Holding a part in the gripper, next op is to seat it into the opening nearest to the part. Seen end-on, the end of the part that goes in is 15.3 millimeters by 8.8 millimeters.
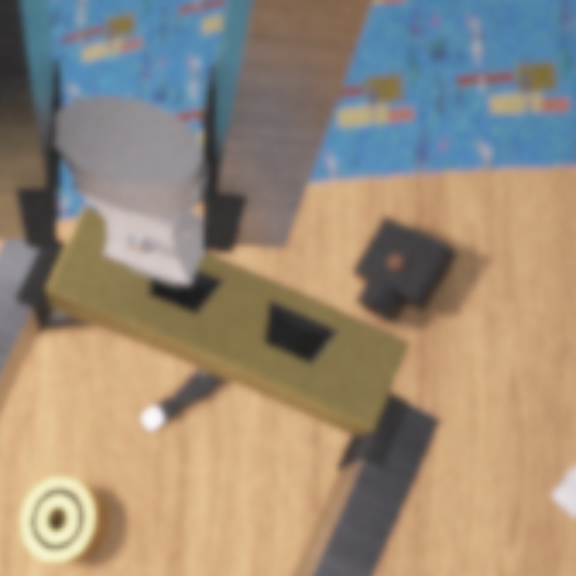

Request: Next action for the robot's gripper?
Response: Swing the part's rear end 7.0° right and 3.1° down in the image, pivoting on its tip. Shift the part 4.1 mm right and 3.5 mm down in the image. Then guide it straight in.

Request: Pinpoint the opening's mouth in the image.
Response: [181, 285]

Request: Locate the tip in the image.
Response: [162, 259]

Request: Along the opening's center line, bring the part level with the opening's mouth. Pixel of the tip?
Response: [161, 269]
